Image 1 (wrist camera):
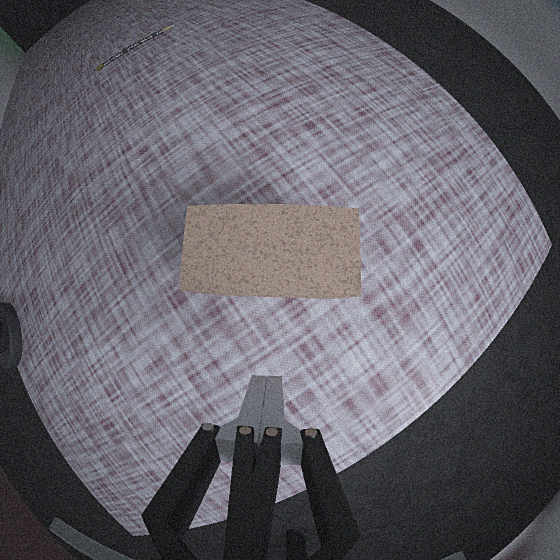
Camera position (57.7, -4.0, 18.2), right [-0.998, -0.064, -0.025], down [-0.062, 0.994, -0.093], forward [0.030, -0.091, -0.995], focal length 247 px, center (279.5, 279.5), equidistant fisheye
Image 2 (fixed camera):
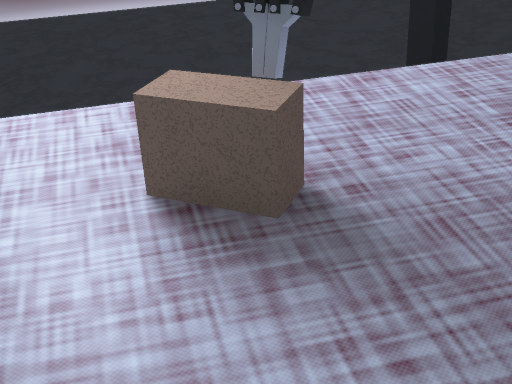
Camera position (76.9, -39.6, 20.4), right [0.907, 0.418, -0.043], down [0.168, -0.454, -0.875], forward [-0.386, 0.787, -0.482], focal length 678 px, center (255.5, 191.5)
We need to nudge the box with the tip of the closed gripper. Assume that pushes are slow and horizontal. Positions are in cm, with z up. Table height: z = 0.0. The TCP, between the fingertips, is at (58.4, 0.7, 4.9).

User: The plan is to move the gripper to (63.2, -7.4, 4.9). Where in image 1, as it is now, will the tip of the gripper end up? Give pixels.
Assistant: (195, 237)

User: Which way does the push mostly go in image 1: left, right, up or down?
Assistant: up

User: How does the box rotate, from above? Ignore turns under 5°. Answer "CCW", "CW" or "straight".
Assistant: CW

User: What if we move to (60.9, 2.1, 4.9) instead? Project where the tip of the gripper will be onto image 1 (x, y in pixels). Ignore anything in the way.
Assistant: (223, 404)

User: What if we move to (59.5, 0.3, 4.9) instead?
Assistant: (249, 377)

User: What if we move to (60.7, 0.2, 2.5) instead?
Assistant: (236, 363)

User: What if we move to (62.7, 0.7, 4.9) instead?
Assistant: (194, 377)
